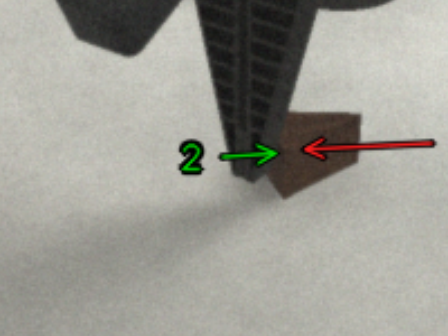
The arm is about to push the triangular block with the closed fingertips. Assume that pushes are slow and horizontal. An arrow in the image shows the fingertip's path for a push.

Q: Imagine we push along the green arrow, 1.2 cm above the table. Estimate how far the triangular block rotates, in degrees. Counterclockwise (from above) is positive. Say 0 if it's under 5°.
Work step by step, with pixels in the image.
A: The push goes from [222, 156] to [275, 153].
In the image, it goes mostly right.
The center of mass is at [300, 149].
The push's line passes through the center of mass.
Pushing right, through the center of mass, slides it with almost no turn.
Answer: 0
